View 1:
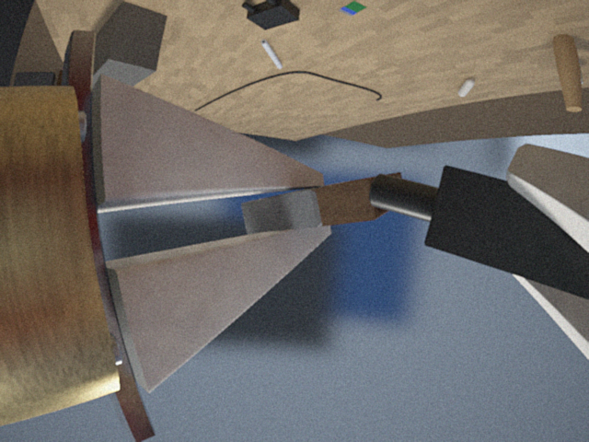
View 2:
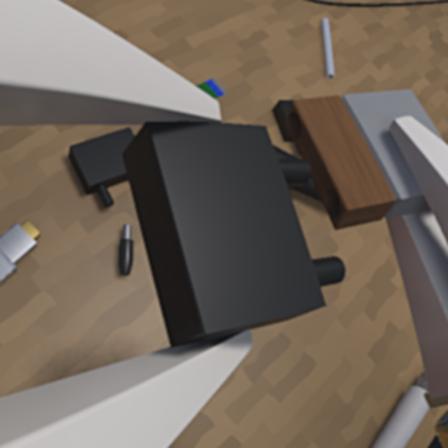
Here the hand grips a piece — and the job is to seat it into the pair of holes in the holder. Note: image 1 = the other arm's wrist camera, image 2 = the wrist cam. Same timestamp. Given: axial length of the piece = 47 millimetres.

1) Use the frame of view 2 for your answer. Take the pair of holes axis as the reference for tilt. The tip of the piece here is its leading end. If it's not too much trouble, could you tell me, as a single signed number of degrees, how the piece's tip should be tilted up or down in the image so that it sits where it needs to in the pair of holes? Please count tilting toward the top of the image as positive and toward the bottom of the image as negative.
+6.4°

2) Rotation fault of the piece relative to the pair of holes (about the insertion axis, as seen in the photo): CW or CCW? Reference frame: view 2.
CW

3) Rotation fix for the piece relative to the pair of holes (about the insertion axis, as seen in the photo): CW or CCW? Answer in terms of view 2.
CCW

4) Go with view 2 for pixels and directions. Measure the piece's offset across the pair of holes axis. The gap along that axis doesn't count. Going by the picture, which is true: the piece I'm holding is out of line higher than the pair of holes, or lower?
lower

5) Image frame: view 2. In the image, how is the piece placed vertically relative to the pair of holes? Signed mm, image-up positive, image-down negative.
-14.9 mm

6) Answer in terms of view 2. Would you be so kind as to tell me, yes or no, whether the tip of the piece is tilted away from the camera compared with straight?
Yes

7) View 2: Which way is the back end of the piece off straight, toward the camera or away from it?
Toward the camera, by 21.2°.

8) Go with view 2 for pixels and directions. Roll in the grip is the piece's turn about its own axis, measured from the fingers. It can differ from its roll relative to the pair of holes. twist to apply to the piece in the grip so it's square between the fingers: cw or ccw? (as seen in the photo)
cw

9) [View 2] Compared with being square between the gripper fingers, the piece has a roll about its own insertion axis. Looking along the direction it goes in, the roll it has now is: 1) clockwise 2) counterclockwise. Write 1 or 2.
2

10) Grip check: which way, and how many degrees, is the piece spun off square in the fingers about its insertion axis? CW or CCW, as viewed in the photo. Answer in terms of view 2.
CCW 17.7°

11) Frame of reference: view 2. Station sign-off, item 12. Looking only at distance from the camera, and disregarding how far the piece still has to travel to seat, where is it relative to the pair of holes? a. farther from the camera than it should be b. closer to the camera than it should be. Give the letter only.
b
